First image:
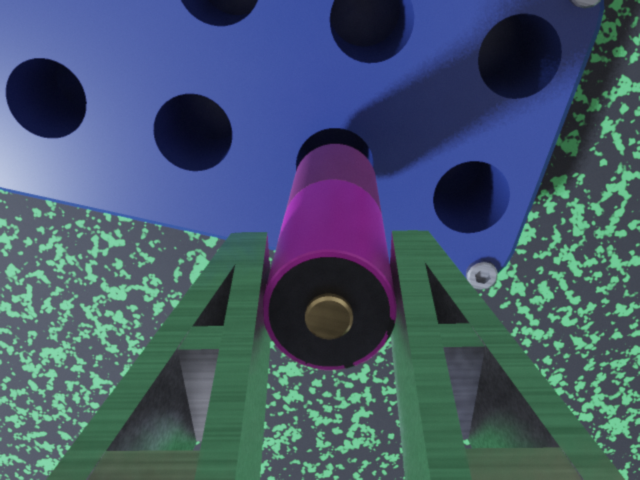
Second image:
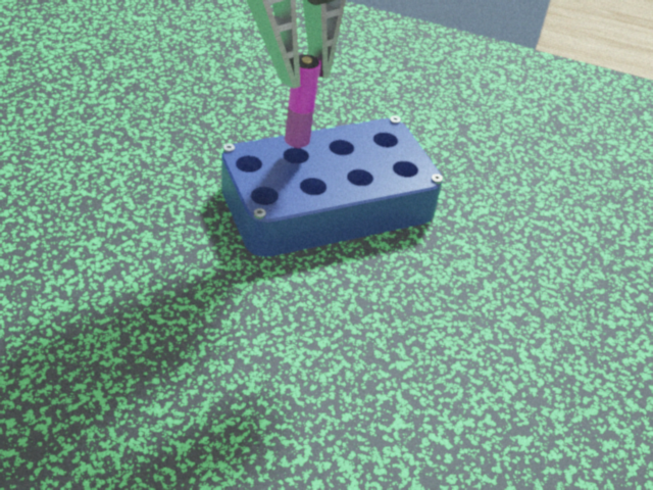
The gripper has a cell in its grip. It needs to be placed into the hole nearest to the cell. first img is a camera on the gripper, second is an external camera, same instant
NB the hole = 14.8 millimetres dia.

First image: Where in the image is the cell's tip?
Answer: (335, 183)
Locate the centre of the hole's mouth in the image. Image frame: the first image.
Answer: (334, 166)
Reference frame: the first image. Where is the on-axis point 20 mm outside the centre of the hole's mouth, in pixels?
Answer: (336, 201)
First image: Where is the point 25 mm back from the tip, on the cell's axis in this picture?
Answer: (332, 232)
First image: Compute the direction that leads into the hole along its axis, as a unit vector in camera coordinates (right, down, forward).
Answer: [0.01, -0.39, 0.92]
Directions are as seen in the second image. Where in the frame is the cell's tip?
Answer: (297, 140)
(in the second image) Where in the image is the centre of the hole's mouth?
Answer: (296, 155)
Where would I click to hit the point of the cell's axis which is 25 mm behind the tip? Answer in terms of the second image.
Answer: (301, 102)
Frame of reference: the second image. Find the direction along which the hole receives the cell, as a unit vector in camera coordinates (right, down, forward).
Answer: [-0.08, 0.71, 0.70]
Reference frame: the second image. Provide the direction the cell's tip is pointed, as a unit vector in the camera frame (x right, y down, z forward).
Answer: [-0.12, 0.70, 0.71]
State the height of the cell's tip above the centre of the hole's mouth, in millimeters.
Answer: 10.7
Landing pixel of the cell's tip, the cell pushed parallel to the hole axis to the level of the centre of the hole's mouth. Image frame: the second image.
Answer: (296, 155)
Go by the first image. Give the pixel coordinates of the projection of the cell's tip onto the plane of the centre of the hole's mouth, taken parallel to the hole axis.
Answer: (334, 166)
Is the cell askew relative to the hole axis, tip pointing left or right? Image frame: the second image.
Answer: Left
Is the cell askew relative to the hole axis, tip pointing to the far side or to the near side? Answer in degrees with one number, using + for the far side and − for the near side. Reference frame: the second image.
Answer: 0.8
